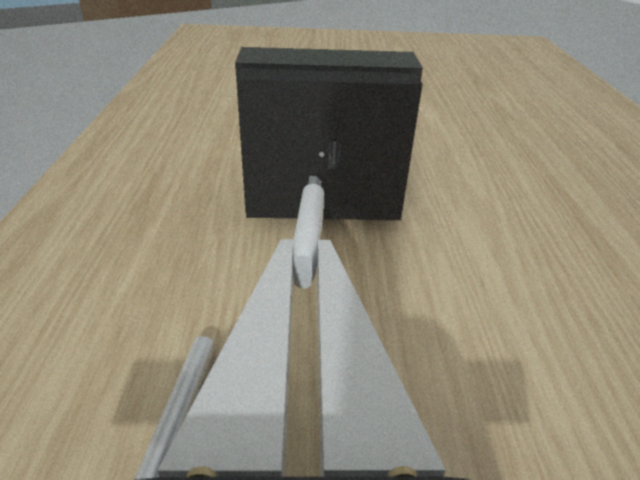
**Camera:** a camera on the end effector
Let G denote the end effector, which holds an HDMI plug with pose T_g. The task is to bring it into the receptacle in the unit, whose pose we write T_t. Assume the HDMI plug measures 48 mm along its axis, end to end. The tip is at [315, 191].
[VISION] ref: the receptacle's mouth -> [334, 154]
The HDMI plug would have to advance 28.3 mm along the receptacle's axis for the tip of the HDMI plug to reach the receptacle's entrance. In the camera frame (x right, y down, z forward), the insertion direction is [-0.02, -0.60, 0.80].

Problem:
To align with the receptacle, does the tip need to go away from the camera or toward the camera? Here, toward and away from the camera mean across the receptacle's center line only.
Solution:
toward

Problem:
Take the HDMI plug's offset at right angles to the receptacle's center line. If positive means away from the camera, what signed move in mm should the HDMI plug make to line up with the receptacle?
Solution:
-1.3 mm

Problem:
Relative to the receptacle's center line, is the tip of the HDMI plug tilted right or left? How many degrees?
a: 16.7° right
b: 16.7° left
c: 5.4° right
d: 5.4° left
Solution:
c

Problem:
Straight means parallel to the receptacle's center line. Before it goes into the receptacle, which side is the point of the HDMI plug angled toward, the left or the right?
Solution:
It's angled toward the right.
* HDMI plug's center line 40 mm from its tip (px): [305, 256]
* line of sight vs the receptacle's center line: 27.0°
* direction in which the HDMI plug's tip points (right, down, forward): [0.08, -0.61, 0.79]
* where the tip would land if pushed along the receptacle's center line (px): [314, 157]
